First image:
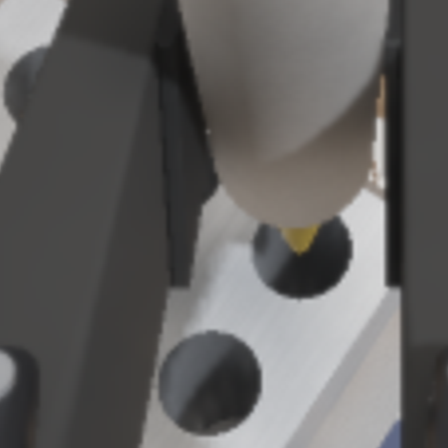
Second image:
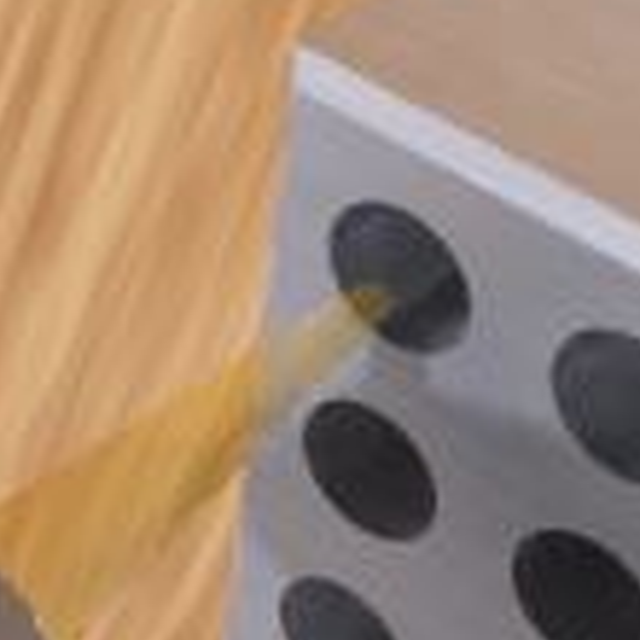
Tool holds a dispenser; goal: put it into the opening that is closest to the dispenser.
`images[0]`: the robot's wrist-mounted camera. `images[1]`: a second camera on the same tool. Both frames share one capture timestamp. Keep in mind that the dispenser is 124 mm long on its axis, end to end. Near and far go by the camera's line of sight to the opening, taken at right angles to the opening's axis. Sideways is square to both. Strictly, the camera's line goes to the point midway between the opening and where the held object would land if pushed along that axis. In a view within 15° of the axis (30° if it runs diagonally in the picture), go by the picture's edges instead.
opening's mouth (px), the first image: (302, 249)
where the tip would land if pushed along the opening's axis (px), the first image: (300, 249)
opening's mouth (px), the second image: (398, 278)
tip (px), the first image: (300, 243)

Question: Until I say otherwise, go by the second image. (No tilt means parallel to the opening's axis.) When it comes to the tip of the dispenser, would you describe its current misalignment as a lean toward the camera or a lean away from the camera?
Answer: Away
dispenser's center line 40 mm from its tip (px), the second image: (20, 584)
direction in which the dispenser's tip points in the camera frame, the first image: [-0.04, 0.41, 0.91]

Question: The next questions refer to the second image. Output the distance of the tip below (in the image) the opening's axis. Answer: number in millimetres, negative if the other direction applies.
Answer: 0
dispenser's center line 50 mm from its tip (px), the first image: (293, 139)
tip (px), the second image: (378, 295)
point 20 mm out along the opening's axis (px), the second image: (211, 419)
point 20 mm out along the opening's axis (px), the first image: (296, 195)
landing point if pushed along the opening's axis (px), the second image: (398, 280)
